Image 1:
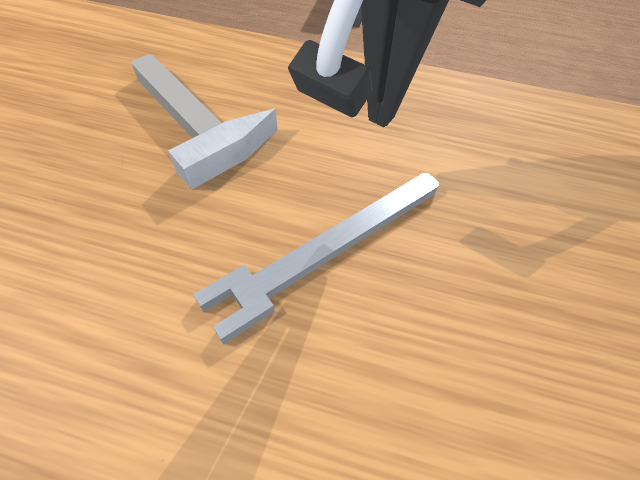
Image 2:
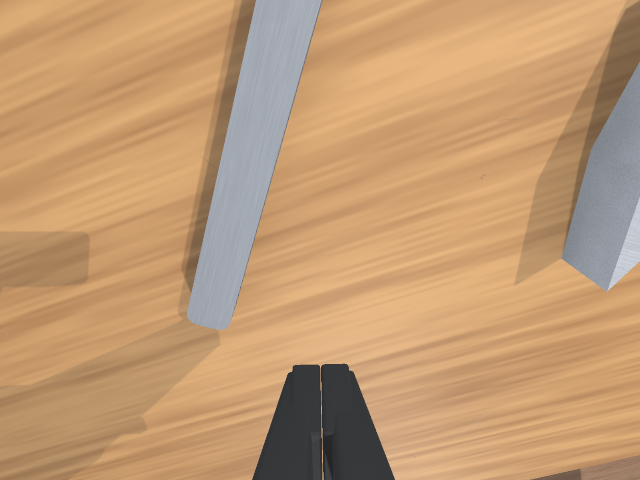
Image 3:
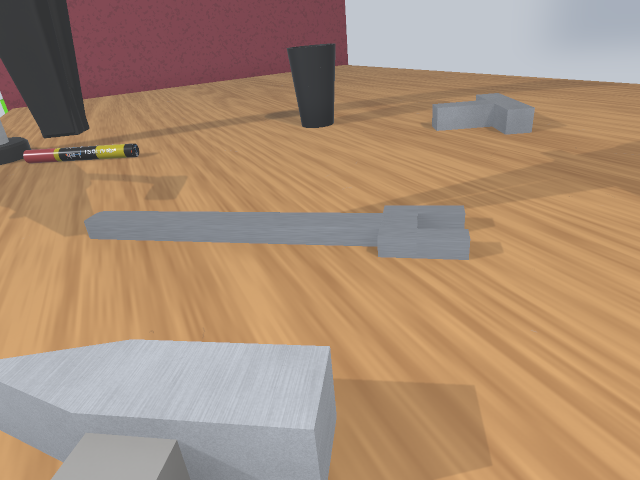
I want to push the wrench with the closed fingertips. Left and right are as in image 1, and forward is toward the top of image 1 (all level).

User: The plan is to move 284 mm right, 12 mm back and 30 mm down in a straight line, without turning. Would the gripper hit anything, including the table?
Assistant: No
